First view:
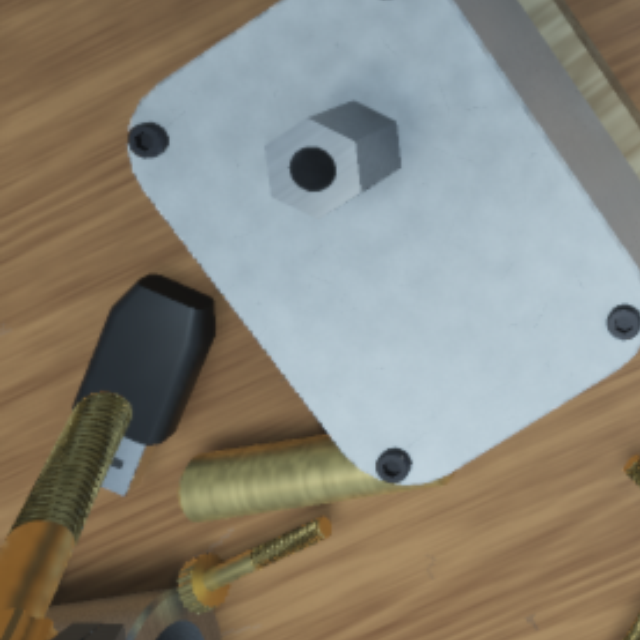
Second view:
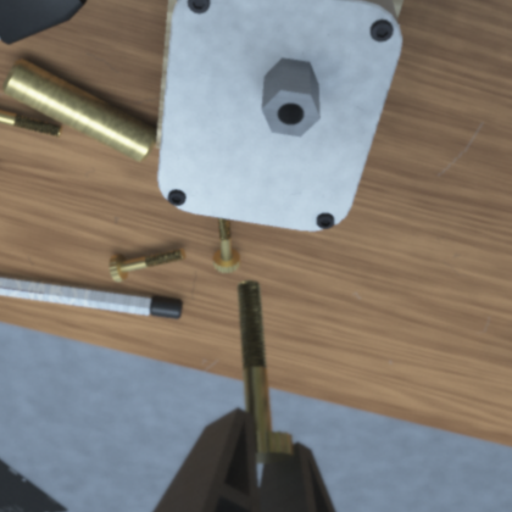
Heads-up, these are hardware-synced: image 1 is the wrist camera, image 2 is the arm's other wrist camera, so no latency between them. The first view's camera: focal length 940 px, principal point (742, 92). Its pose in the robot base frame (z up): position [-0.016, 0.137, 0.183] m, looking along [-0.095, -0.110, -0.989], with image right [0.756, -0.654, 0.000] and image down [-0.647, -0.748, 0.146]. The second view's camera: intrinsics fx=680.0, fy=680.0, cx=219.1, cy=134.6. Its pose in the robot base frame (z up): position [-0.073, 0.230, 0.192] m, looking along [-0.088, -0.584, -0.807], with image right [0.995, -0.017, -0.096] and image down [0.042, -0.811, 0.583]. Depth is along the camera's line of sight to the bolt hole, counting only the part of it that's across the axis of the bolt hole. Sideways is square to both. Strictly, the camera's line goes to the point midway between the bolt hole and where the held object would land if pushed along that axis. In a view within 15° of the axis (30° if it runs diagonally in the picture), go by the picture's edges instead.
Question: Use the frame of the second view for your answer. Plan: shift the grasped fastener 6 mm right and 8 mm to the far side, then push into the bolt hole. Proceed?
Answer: No. That move goes the wrong way. Swing the grasped fastener's back end 8° left and 20° to the near side, pivoting on its leading end. Shift the grasped fastener 6 mm right and 8 mm to the near side. Then push it straight in.
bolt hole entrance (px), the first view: (312, 169)
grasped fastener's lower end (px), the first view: (103, 412)
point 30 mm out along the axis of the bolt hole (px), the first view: (155, 248)
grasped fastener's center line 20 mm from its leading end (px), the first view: (4, 618)
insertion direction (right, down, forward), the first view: [0.00, -0.15, 0.99]
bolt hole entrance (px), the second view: (290, 114)
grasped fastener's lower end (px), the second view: (248, 284)
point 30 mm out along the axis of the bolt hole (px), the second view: (288, 212)
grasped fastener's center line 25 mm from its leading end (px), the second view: (260, 445)
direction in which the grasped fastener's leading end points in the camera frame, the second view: [-0.05, -0.82, 0.57]
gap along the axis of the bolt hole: 39 mm
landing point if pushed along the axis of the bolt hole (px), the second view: (259, 145)
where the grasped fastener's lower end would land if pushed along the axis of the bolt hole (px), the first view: (324, 253)
